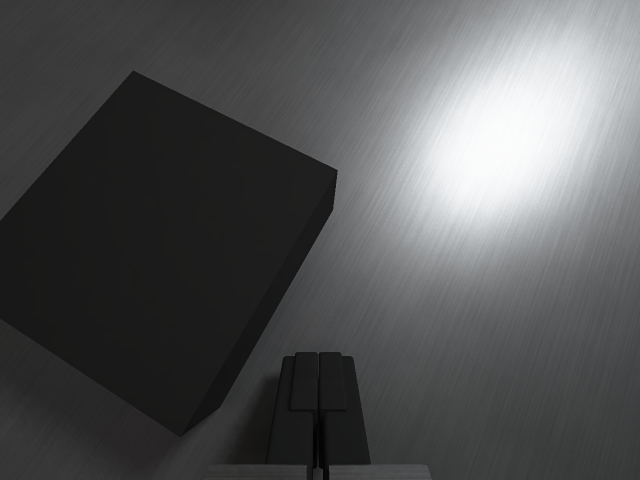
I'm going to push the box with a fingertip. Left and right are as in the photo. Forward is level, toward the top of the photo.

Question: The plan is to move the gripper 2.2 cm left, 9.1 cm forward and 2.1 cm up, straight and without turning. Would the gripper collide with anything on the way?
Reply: Yes.
